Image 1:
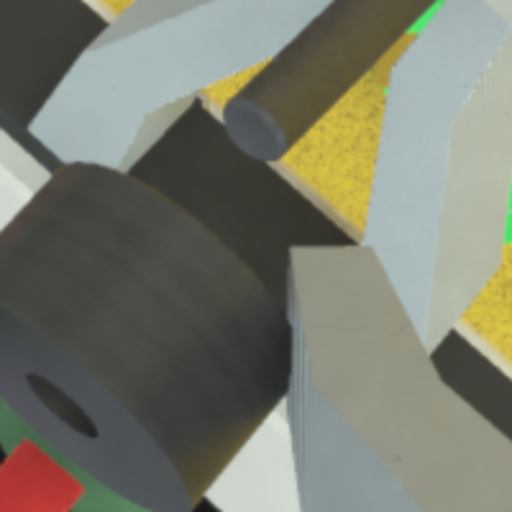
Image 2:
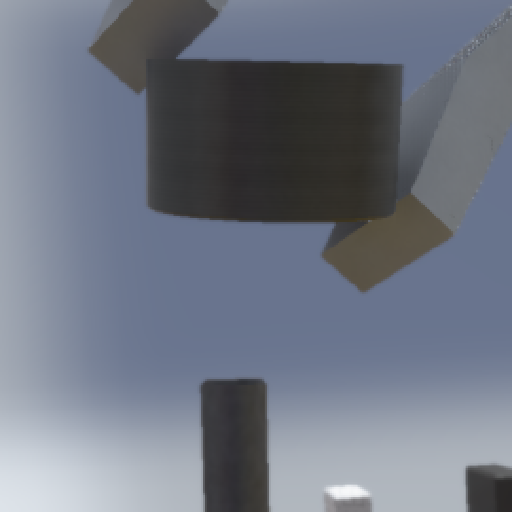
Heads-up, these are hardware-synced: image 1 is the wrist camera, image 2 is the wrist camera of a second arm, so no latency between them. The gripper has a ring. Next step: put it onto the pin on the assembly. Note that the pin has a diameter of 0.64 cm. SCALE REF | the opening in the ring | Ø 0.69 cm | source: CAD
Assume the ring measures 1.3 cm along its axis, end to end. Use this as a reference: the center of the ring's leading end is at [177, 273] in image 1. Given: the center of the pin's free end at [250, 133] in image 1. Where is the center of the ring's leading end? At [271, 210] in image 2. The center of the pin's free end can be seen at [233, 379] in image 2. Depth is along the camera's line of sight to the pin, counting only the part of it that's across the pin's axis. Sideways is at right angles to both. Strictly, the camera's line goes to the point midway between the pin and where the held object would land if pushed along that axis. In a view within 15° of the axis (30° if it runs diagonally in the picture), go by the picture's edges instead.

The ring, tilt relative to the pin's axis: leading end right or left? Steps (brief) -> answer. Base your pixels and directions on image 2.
Leading end at [271, 210]
10 mm back along its center line: [273, 100]
If it were straight, that would be at [269, 102]
The difference has a component of 4.4 px right
At about 10.62 px/mm, that's 4.4 / 10.62 = 0.4 mm
Its back end leans asin(0.4 / 10) = 2° that way, so its leading end points left
=> Left
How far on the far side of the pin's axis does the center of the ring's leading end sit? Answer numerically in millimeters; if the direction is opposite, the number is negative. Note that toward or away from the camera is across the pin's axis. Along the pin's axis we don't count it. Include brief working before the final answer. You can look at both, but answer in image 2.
Image 2: leading end at [271, 210], pin at [233, 379]
Image 1: leading end at [177, 273], pin at [250, 133]
Let g be the gap along the axis, d the offset away from image 2's camera, and s the offset to the right in image 2
s ≈ 4.0 mm
In image 2 it looks 16.0 mm out along the axis: 1.0 g + 0.02 d = 16.0
In image 1 it looks 11.3 mm out along the axis: 0.83 g - 0.56 d - 0.06 s = 11.3
Solving: g = 15.9 mm, d = 3.0 mm
=> 3.0
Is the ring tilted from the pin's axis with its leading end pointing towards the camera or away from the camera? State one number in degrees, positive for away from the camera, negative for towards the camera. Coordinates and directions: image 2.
11
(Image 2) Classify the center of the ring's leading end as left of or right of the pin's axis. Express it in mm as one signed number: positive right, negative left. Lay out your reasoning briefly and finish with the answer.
Leading end at [271, 210], pin at [233, 379]
Gap along the axis ≈ 15.9 mm
Pushed straight on, it lands at [274, 377]
Its miss has a component of 41.3 px right
Scale that way ≈ 10.37 px/mm
Offset = 41.3 / 10.37 = 4.0 mm
=> 4.0
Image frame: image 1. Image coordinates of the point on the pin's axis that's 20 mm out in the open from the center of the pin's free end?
[94, 287]
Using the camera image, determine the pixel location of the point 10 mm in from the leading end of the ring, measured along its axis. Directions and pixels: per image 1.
[92, 371]
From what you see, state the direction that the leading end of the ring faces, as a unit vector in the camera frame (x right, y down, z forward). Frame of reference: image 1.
[0.63, -0.68, 0.37]
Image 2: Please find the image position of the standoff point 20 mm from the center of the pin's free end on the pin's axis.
[228, 163]
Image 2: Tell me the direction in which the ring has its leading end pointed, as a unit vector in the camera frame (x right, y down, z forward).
[-0.02, 0.95, 0.33]
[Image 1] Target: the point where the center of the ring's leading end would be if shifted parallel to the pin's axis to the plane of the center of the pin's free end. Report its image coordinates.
[299, 149]
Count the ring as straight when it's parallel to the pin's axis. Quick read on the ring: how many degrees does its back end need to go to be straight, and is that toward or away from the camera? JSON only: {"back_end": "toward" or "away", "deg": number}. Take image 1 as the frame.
{"back_end": "toward", "deg": 11}
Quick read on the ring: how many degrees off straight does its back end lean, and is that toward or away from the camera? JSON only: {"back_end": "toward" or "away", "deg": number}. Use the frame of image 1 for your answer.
{"back_end": "away", "deg": 11}
